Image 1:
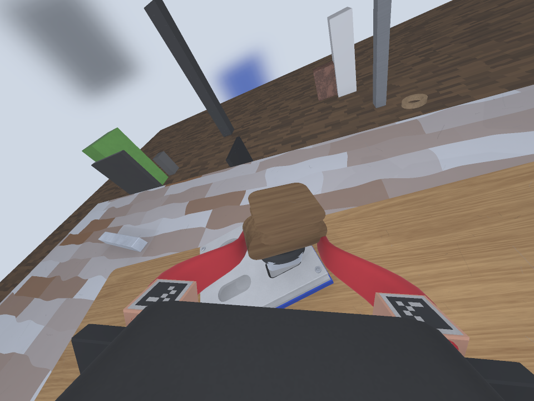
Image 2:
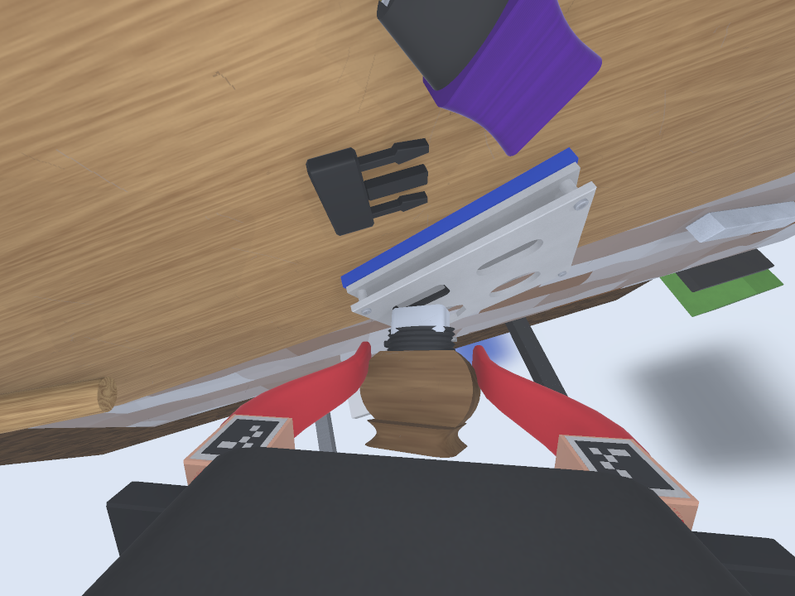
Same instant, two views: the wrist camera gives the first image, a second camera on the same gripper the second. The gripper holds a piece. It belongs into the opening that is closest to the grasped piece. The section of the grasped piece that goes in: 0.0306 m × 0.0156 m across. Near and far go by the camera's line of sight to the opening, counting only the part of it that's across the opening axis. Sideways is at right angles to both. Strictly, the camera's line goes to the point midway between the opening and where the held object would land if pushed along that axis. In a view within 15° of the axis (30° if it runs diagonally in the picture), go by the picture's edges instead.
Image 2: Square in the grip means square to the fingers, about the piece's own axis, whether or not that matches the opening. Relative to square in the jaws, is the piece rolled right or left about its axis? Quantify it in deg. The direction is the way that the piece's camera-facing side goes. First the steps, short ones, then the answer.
Across its tip, its midline runs from [397, 311] to [445, 307]
Square in the fingers, that would run from [394, 309] to [446, 310]
So it's rolled about 20° left
Answer: left, 20°
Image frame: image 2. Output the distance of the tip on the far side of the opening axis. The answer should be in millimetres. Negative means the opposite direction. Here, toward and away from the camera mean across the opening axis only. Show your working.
Image 2: tip at [420, 309], opening at [421, 300]
Image 1: tip at [283, 259], opening at [282, 262]
Let g be the gap along the axis, d the offset away from image 2's camera, and s the offset to the right in image 2
s ≈ -2.2 mm
In image 2 it looks 5.0 mm out along the axis: 0.93 g + 0.38 d = 5.0
In image 1 it looks 1.8 mm out along the axis: 0.5 g + 0.75 d + 0.43 s = 1.8
Solving: g = 5.3 mm, d = 0.1 mm
Answer: 0.1
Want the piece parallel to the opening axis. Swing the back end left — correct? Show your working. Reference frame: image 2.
Tip at [420, 309]
50 mm back along its center line: [418, 405]
If it were straight, that would be at [453, 400]
The difference has a component of 34.5 px left
At about 2.02 px/mm, that's 34.5 / 2.02 = 17.1 mm
Its back end leans asin(17.1 / 50) = 20° that way, so its tip points right
Answer: no
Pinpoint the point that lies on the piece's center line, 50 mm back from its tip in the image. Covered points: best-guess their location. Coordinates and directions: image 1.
[284, 222]
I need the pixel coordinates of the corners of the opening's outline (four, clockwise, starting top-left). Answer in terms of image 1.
[265, 262], [294, 247], [301, 262], [270, 278]
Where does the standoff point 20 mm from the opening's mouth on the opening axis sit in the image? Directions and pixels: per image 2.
[433, 332]
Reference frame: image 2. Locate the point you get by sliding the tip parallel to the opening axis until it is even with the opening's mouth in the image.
[417, 301]
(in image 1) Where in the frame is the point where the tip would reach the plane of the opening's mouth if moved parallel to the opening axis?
[285, 261]
